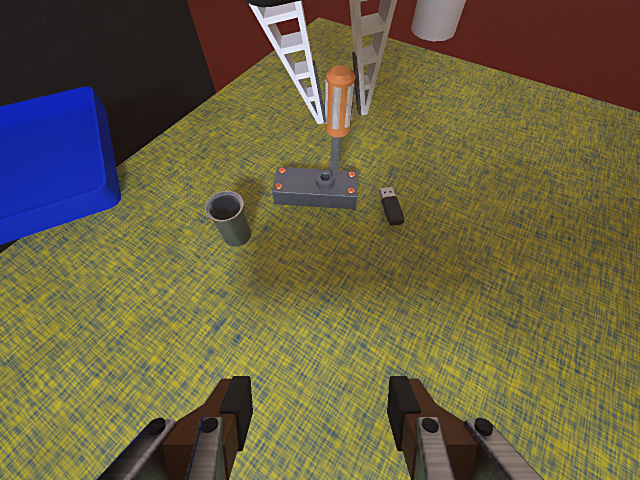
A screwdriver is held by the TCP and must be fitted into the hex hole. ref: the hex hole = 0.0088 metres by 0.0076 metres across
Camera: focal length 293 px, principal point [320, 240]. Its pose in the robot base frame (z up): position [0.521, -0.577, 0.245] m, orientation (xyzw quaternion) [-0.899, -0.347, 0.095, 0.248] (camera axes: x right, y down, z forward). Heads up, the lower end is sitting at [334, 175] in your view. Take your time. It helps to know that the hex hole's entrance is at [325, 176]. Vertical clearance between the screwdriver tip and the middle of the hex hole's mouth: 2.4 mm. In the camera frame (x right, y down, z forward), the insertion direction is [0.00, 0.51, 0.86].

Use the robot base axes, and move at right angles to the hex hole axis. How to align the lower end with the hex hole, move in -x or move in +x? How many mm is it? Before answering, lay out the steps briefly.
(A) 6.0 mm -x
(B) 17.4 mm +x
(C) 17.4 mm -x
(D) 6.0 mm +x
Move right ≈ -7.8 mm, along [0.77, 0.63, 0.00]
Move away from the camera ≈ 0.0 mm, along [-0.63, 0.77, 0.00]
x: -7.8 × 0.77 + 0.0 × -0.63 = -6.0 mm
=> A
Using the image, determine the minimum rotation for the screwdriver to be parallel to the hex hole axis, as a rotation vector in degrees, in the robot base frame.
[0, 0, 0]
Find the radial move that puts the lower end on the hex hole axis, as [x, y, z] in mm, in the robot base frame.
[-6.1, -5.0, 0.0]
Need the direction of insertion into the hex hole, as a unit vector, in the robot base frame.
[0.00, 0.00, -1.00]
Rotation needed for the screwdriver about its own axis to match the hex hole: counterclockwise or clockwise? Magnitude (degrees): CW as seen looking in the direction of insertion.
Can't tell exactly from this view: probably between 28° clockwise and 4° counterclockwise. A closer look or another angle would help.
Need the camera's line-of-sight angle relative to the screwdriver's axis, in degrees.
43°
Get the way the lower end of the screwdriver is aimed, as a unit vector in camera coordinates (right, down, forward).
[0.00, 0.51, 0.86]
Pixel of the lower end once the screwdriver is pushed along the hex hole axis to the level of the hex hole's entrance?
[334, 177]
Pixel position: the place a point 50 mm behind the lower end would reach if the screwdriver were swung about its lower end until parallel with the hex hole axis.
[337, 124]
